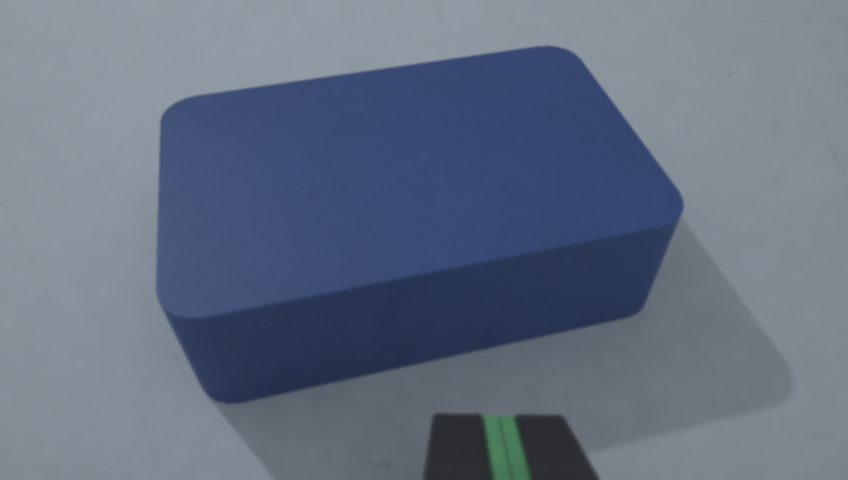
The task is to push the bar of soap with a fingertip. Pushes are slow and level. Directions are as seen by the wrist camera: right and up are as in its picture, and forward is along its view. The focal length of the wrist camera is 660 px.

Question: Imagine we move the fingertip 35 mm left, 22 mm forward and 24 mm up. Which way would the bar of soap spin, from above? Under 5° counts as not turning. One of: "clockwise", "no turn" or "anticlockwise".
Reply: clockwise

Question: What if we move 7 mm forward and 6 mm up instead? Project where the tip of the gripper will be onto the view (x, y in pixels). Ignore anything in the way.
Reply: (492, 424)
